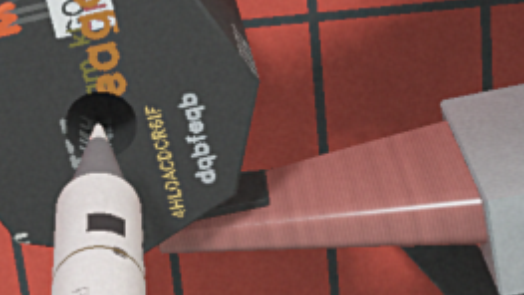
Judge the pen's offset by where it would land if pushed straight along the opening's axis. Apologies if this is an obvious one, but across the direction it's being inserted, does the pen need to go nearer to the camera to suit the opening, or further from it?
further

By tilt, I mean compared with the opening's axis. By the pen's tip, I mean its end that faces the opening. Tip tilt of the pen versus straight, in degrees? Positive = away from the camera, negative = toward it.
-2°

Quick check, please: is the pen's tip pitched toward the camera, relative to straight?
Yes

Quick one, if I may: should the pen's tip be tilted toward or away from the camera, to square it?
Away
